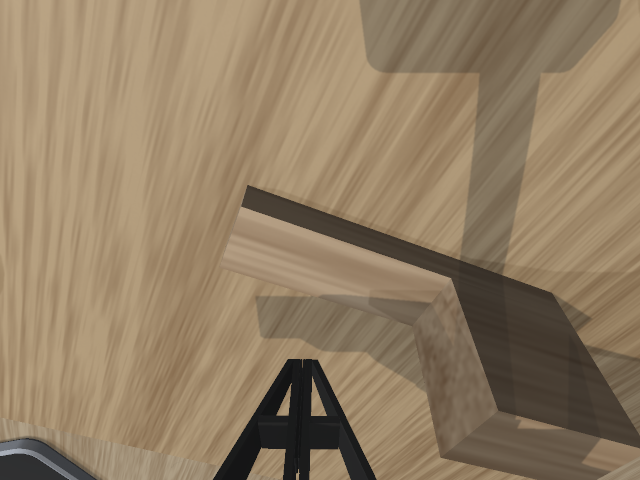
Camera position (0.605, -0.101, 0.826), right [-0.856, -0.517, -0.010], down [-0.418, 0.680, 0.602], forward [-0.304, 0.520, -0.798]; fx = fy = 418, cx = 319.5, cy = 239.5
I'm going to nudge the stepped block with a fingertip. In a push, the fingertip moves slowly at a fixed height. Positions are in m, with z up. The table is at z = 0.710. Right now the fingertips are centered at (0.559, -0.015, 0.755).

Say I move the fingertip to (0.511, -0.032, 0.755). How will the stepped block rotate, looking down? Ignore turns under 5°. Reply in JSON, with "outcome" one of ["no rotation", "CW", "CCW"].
{"outcome": "no rotation"}

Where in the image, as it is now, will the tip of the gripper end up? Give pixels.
(474, 391)

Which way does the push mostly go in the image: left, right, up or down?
right

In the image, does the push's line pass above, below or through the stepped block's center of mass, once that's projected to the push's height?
Through it

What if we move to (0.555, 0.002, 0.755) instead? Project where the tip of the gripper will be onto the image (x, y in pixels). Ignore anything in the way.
(285, 402)

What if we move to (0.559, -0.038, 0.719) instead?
(343, 233)

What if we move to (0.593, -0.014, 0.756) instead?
(184, 327)

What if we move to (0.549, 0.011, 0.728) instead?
(294, 351)

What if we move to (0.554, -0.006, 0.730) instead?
(305, 322)

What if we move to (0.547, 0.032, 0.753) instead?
(266, 443)
